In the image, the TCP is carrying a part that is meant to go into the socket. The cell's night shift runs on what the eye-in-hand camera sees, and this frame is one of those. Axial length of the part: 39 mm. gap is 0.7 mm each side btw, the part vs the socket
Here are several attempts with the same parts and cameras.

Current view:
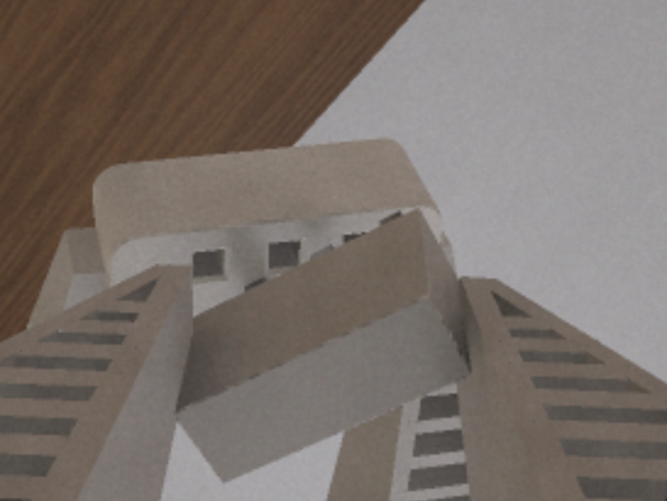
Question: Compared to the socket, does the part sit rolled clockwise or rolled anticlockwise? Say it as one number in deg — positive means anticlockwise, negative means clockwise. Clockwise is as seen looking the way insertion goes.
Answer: 31

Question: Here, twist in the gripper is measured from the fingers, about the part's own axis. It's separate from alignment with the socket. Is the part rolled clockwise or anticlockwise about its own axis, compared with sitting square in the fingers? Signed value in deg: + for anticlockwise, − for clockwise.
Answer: 31

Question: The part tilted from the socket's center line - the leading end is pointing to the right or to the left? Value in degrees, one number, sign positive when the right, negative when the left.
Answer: 12

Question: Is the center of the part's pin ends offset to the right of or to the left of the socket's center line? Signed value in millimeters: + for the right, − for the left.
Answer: 5.9

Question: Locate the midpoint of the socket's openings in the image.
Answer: (285, 257)

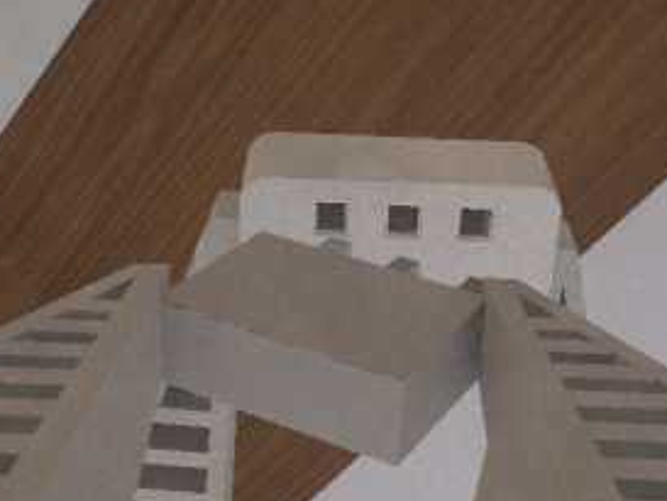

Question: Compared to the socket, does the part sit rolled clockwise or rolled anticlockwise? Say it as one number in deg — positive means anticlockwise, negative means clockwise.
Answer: 0

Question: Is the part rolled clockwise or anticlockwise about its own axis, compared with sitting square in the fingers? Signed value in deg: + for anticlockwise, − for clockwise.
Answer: 0

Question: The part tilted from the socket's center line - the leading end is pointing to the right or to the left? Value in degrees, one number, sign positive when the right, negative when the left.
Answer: 29

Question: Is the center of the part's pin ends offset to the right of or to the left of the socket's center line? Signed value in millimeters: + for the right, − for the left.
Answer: 0.2

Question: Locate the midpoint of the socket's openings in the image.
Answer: (403, 221)

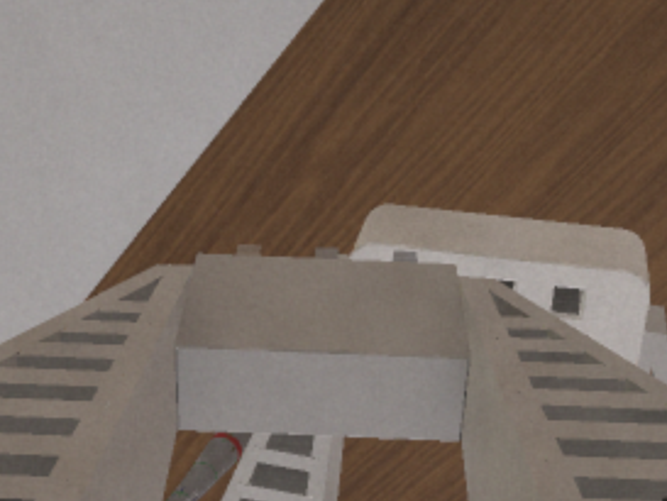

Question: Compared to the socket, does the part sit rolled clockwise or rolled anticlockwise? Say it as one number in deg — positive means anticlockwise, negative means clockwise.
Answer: 0

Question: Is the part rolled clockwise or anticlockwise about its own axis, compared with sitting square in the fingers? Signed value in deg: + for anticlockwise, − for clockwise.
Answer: 0

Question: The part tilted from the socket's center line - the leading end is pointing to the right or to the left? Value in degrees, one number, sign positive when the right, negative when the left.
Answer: -10

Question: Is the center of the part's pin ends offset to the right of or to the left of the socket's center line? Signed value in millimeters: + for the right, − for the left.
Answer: -28.9

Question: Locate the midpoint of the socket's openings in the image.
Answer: (498, 294)
